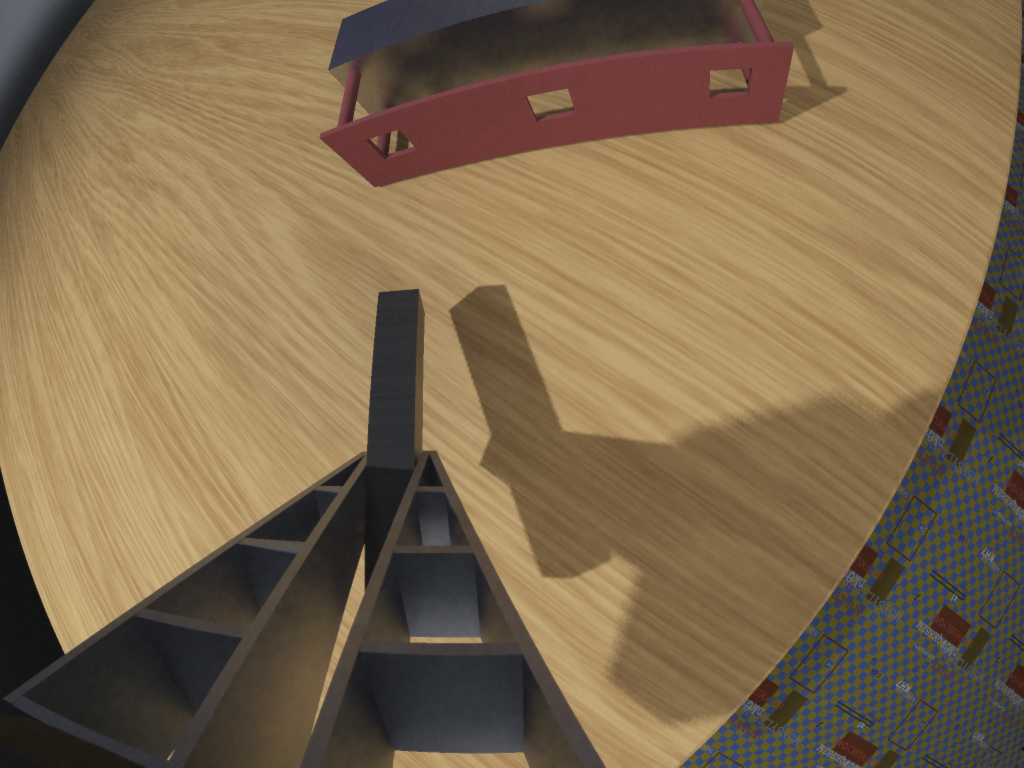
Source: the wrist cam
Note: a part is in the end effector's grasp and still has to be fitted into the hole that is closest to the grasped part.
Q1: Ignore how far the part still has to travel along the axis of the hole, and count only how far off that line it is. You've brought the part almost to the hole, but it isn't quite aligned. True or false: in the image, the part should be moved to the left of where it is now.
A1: True
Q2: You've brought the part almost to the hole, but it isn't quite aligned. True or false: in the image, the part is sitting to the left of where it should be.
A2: False
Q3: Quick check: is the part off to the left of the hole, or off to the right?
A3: It's off to the right.
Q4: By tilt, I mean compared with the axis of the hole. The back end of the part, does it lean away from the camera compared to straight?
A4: No
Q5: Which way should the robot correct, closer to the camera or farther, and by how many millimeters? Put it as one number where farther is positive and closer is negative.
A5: +4 mm
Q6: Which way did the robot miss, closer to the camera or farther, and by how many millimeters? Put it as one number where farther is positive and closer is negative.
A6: -4 mm
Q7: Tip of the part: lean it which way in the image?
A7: Left
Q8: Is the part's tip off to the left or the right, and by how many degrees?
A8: The right, 2°
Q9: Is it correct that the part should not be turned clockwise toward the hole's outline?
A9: Yes
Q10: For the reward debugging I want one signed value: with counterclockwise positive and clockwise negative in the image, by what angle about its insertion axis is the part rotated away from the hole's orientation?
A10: -18°
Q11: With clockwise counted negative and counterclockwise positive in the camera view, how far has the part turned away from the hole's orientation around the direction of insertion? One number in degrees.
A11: -18°
